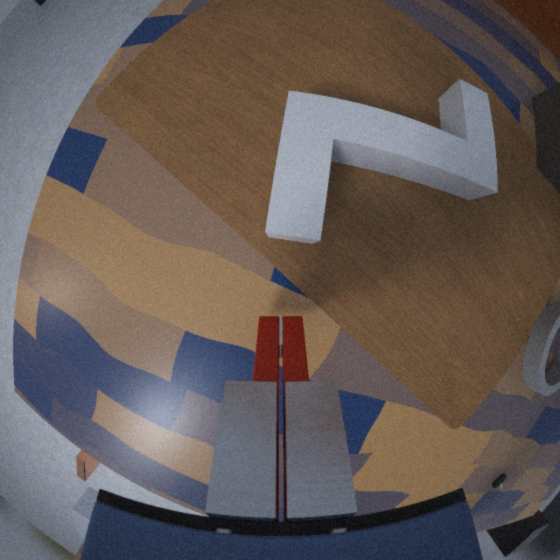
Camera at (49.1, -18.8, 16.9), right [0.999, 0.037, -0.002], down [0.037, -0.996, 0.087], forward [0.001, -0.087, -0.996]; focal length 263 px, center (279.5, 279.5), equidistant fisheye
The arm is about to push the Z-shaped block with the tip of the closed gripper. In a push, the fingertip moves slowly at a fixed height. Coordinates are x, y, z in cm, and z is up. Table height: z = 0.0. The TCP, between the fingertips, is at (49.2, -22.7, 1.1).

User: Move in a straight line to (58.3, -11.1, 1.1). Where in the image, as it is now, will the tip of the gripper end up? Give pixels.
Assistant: (418, 154)

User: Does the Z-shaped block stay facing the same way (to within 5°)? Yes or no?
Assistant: No

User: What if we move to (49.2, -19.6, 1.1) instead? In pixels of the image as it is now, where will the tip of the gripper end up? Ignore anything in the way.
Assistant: (282, 271)

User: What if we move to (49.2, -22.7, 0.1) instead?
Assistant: (279, 317)

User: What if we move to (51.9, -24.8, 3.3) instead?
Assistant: (327, 366)
